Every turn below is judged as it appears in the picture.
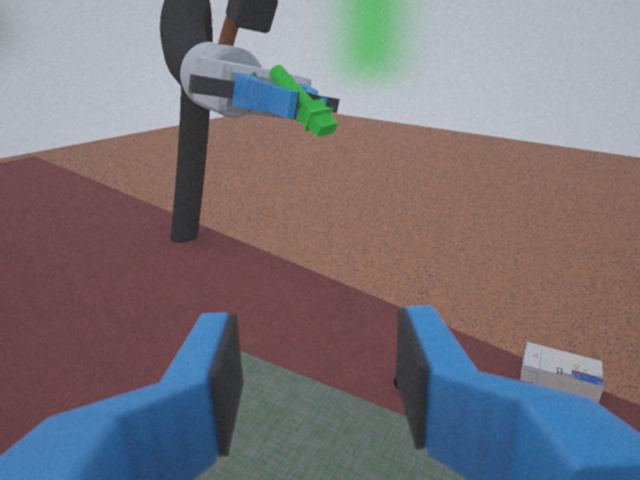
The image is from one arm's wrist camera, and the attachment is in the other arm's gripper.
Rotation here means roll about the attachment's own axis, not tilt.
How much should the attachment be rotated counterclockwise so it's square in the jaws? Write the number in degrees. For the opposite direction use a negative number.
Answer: -9.8
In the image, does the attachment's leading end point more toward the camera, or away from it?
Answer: toward
